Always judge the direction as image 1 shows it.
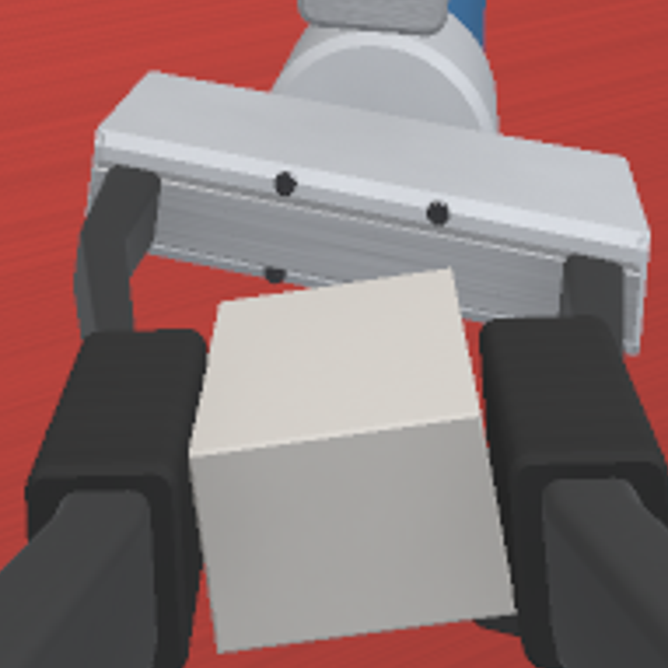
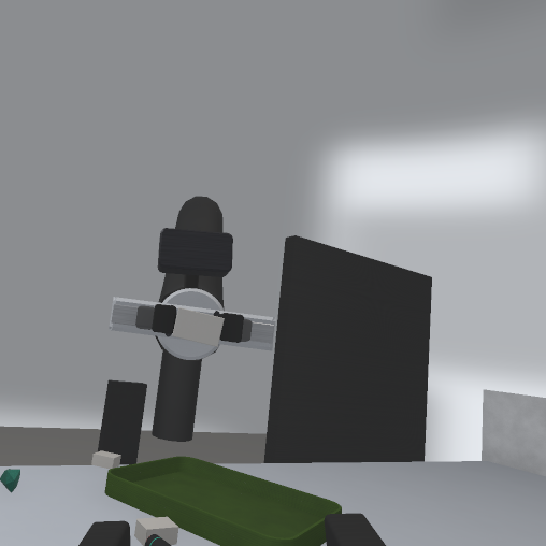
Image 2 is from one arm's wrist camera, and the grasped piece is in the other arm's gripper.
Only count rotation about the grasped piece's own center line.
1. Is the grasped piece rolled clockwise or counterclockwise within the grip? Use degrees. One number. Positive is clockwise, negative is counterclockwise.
-6.0
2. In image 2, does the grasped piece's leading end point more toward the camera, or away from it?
toward
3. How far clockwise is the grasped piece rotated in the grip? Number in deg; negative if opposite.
-6.0
